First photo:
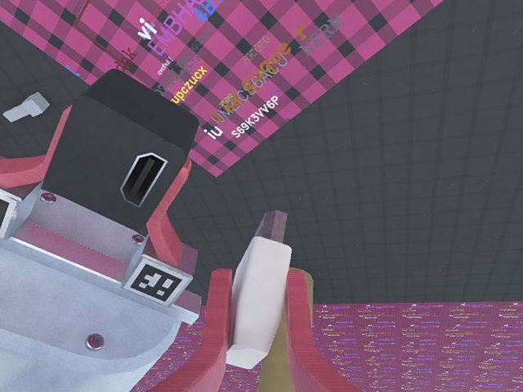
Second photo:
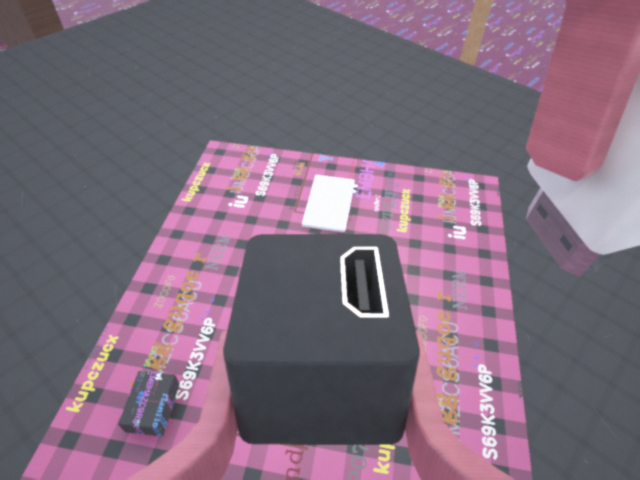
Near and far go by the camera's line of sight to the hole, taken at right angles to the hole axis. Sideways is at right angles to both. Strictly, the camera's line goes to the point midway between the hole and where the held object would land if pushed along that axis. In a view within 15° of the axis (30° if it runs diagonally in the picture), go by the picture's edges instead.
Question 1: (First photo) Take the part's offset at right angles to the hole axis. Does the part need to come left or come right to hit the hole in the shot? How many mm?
Left, 31.1 mm
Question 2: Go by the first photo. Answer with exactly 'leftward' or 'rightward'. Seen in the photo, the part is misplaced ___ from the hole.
rightward
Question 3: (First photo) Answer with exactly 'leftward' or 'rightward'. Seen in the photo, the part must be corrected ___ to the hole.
leftward
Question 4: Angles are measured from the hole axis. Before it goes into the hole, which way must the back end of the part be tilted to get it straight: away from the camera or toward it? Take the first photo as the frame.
The back end must be tilted 17° toward the camera.
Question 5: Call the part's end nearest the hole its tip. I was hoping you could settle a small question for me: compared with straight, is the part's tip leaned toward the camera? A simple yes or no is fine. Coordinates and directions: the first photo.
Yes
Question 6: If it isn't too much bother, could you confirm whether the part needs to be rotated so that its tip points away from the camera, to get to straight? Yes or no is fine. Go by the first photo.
Yes
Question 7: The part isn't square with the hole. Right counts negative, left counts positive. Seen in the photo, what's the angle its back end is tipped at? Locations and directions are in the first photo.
5°
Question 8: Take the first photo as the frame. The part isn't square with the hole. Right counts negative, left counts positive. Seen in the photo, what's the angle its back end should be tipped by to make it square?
-5°
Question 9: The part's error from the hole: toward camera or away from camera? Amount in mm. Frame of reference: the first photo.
Away from camera, 3.5 mm.
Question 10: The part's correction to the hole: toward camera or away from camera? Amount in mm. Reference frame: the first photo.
Toward camera, 3.5 mm.
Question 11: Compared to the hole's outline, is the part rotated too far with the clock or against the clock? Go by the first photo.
against
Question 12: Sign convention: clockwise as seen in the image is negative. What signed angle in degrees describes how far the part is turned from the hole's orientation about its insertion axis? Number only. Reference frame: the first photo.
17
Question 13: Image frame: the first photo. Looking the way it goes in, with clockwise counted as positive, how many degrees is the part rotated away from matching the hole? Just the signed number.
-17
